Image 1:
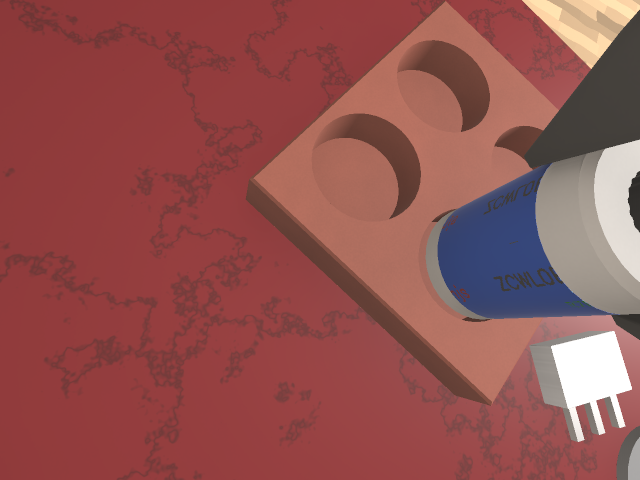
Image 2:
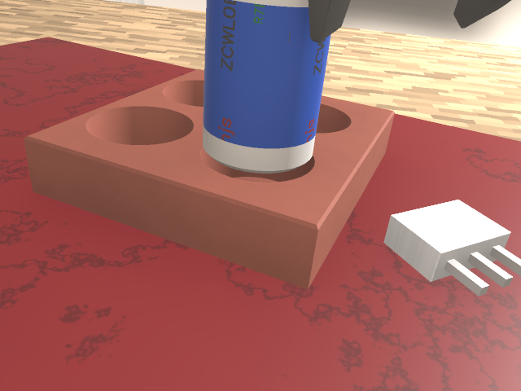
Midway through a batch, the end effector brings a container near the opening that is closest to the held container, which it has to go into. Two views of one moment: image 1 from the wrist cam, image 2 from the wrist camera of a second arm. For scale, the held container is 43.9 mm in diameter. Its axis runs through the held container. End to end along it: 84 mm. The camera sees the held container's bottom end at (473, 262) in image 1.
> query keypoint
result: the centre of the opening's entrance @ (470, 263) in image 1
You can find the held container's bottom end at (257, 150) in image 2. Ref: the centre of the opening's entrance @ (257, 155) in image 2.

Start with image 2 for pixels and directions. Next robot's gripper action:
It's lined up and straight, so push it straight in.
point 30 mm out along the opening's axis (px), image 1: (525, 249)
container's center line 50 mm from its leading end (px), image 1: (582, 234)
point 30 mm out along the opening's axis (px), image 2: (264, 81)
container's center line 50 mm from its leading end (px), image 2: (269, 19)
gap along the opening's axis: 2.1 mm
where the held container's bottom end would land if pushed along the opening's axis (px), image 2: (257, 155)
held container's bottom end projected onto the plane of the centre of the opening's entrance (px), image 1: (470, 263)
